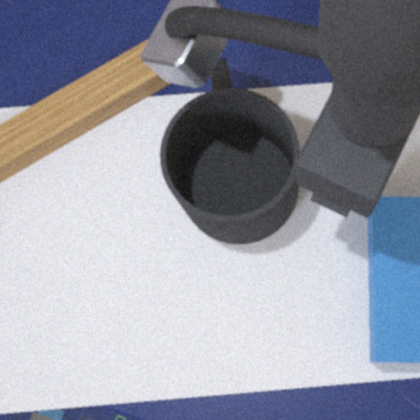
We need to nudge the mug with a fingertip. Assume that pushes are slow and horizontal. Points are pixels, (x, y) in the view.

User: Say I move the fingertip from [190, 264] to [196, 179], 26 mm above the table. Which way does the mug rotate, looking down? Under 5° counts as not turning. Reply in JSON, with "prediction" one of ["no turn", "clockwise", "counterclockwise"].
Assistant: {"prediction": "clockwise"}

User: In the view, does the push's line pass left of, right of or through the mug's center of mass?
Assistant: Left of it
